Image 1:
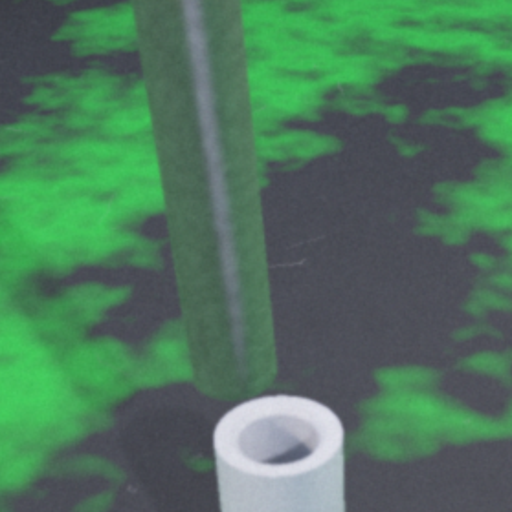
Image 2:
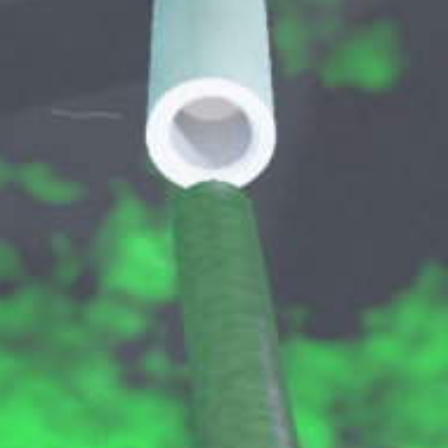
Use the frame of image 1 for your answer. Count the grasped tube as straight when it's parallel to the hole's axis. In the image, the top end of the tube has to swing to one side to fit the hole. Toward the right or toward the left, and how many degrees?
Toward the right, 2°
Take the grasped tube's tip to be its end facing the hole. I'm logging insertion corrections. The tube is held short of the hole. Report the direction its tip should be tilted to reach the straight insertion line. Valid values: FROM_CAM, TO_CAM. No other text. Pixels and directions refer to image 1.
TO_CAM
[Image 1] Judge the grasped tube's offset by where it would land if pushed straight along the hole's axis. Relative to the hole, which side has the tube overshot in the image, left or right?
Left
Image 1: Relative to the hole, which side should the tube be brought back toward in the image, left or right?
Right
